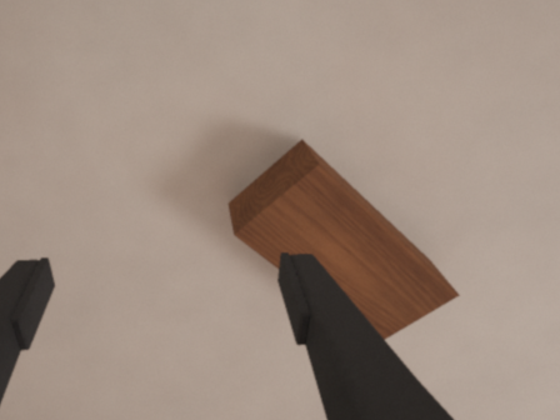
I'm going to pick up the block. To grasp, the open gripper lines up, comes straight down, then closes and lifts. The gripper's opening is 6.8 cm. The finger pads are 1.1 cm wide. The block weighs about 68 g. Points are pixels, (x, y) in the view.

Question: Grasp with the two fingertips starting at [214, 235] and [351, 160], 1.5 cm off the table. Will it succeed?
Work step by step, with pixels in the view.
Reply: Way in: clear.
The fingers overlap it by 0.9 cm from their tips.
Width at the pads: 4.8 cm
Once gripped, the pads press on it about 5° from head-on.
Weight: about 68 g
Center of mass: [342, 248], 4.5 cm horizontally from the middle of where it's gripped
The pads can hold that.
Answer: Yes.
